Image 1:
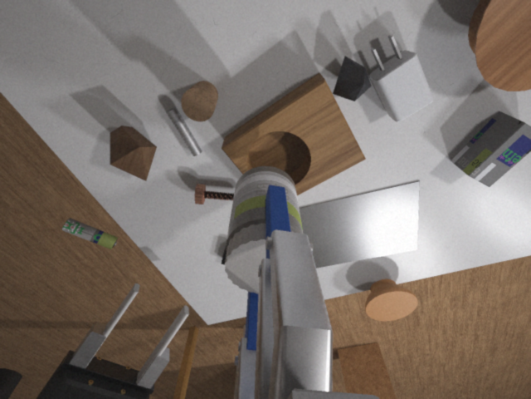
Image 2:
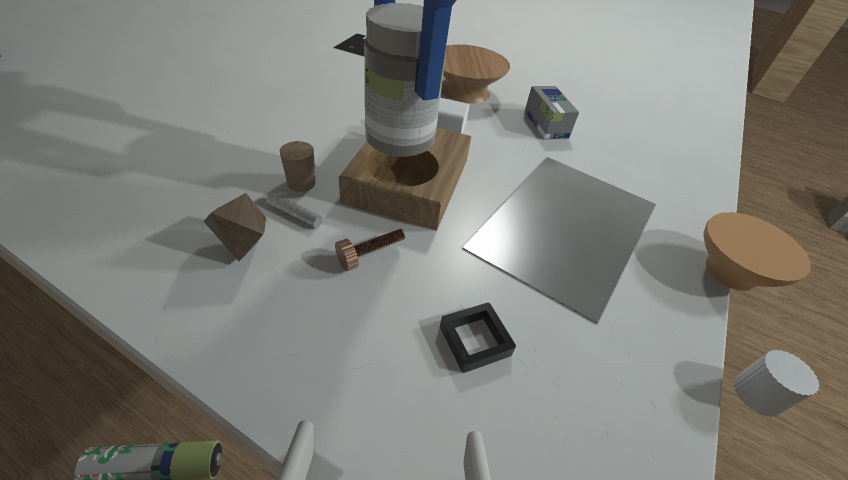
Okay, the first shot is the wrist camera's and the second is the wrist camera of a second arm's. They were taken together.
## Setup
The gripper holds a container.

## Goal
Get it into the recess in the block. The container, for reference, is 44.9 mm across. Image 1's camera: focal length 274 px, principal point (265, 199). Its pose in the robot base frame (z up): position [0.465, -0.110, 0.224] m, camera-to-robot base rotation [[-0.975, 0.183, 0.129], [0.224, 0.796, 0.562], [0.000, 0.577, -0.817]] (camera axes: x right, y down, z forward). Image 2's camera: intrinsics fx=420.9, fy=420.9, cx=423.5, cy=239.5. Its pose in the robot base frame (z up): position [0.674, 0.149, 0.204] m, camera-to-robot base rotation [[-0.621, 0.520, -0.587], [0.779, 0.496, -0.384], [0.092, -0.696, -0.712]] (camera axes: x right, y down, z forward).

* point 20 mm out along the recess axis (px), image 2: (404, 139)
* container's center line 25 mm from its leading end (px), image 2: (402, 102)

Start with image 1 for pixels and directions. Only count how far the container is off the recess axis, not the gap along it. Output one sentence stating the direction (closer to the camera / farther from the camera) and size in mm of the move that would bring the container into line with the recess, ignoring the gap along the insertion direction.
Move it 9 mm closer to the camera.

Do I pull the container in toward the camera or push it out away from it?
Pull it in toward the camera, 9 mm.
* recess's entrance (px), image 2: (402, 163)

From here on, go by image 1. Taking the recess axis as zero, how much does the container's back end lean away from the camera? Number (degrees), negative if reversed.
0
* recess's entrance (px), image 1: (278, 162)
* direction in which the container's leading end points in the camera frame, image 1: [0.00, -0.58, 0.82]
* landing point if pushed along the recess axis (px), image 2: (397, 175)
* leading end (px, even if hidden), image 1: (265, 191)
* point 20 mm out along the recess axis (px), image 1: (279, 174)
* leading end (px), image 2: (400, 138)
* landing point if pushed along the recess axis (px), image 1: (265, 172)
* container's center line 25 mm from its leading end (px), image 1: (265, 212)
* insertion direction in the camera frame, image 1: [0.00, -0.58, 0.82]
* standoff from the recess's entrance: 2.9 cm
